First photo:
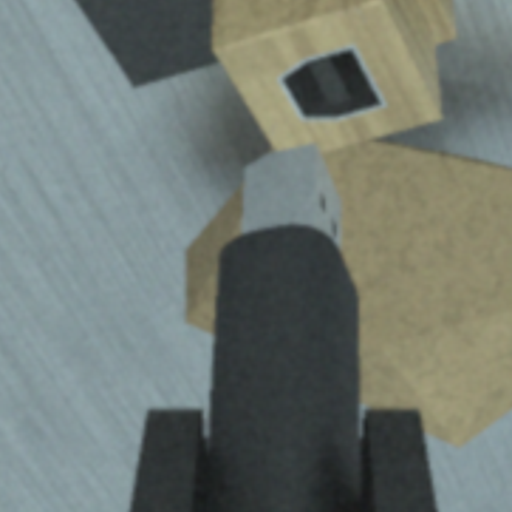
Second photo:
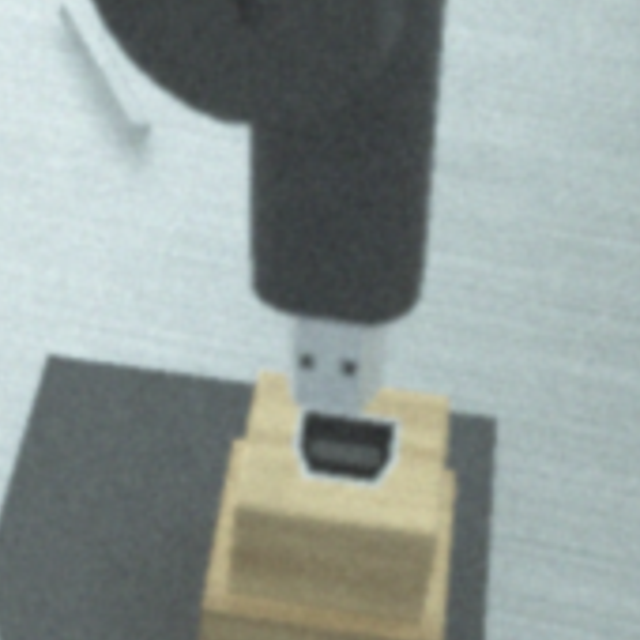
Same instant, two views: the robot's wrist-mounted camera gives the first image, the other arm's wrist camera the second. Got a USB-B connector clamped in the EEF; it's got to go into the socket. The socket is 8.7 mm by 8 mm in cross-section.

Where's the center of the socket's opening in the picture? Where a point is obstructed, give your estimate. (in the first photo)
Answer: (329, 87)
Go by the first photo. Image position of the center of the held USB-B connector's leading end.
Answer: (291, 177)
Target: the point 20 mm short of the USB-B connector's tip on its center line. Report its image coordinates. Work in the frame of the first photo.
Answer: (287, 345)
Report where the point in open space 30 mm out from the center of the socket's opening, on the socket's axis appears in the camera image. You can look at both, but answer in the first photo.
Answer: (340, 337)
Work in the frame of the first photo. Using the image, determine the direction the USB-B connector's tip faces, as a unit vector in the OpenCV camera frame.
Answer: [0.02, -0.67, 0.74]
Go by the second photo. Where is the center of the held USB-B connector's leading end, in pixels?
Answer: (334, 381)
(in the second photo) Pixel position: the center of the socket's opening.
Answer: (345, 447)
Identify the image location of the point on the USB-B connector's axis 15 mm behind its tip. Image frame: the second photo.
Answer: (338, 251)
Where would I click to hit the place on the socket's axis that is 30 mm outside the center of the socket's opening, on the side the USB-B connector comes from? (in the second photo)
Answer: (381, 197)
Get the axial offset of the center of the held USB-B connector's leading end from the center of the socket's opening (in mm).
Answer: 12.0 mm
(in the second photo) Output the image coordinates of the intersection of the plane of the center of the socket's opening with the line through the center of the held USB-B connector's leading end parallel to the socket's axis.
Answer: (321, 473)
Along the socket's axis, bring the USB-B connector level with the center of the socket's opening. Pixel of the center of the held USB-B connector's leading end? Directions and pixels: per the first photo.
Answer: (289, 85)
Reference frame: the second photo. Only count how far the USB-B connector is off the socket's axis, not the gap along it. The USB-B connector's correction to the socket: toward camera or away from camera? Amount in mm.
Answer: Away from camera, 3.6 mm.
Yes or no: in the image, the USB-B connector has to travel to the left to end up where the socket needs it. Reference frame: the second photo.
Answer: No
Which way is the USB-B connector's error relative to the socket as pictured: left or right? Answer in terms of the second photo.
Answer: Left
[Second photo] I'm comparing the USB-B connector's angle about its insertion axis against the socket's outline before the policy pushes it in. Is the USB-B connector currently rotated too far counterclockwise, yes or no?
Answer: No.
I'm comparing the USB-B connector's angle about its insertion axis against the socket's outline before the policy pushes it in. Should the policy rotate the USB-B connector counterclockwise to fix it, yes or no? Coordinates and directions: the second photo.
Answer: Yes.
